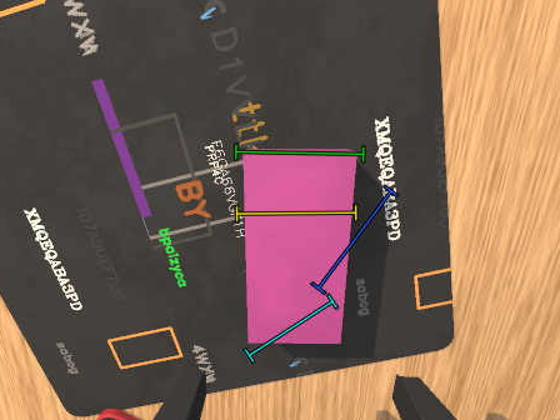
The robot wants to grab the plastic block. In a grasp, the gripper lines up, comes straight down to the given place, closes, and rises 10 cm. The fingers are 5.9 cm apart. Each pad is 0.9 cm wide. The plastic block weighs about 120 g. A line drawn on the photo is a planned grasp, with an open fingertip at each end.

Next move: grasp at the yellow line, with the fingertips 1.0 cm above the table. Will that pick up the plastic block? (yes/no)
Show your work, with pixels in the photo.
Open fingertips: (236, 213) and (355, 212)
Way in: clear.
The fingers overlap it by 2.0 cm from their tips.
Width at the pads: 4.7 cm
Once gripped, the pads press on it head-on.
Weight: about 120 g
Center of mass: (295, 248), 1.7 cm horizontally from the middle of where it's gripped
The pads can hold that.
Answer: yes
